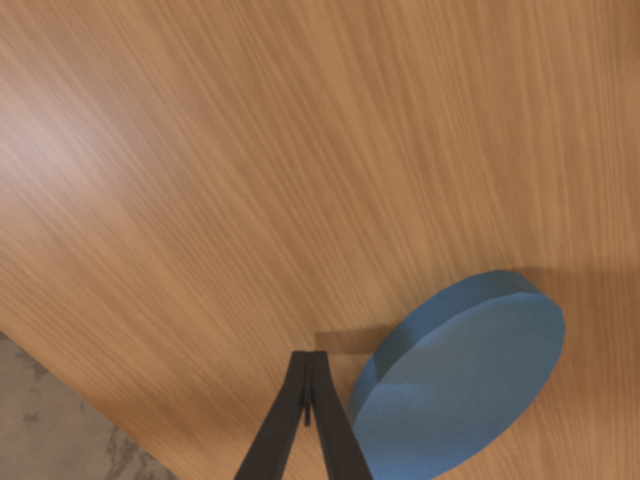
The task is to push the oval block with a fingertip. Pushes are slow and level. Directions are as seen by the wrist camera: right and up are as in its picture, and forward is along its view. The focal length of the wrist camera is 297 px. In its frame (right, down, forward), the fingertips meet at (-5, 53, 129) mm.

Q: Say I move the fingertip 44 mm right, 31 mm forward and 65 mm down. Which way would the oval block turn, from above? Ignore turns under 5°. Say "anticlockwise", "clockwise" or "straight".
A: anticlockwise

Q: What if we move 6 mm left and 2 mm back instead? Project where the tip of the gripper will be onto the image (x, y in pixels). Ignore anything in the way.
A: (295, 364)
